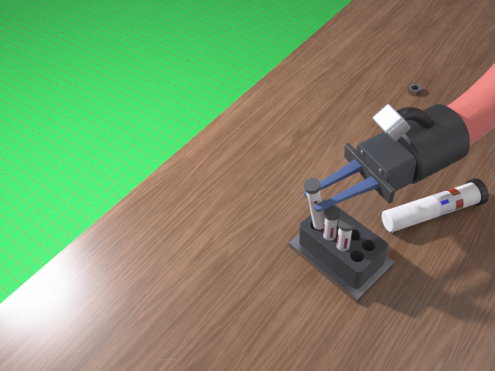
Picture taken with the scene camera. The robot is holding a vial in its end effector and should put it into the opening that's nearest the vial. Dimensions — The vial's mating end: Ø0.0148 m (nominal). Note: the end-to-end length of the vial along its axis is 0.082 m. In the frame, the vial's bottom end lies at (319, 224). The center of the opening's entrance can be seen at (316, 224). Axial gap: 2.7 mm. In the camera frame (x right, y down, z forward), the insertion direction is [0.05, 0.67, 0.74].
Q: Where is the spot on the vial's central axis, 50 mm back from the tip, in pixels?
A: (315, 201)

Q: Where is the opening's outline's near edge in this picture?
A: (316, 230)

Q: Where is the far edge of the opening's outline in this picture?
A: (317, 219)

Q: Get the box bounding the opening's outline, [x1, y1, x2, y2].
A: [310, 219, 323, 230]

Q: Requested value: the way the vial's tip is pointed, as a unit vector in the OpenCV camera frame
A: [0.20, 0.60, 0.77]

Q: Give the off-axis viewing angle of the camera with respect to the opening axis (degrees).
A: 36°

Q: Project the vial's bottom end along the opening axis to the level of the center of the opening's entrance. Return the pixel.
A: (319, 225)

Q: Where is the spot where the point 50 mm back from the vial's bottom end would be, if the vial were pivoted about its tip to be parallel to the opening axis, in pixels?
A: (321, 198)

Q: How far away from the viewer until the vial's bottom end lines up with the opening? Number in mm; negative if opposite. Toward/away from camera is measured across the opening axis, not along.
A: 1

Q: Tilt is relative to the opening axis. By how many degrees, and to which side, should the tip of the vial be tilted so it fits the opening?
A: 8° to the left

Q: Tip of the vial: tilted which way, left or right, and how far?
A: 8° to the right

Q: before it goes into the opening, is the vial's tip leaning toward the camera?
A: no
